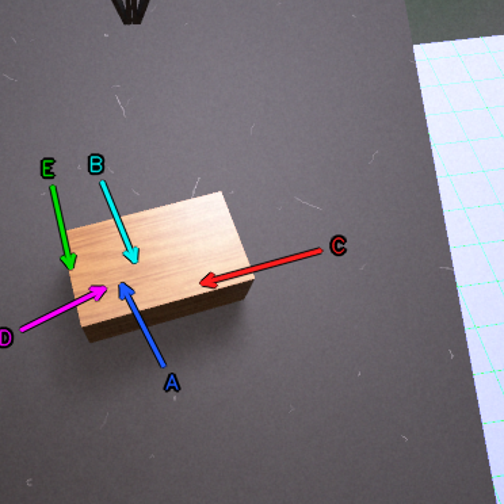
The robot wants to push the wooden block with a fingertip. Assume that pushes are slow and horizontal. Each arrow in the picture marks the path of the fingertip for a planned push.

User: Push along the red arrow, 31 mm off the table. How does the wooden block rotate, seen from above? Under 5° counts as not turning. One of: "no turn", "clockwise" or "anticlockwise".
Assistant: clockwise
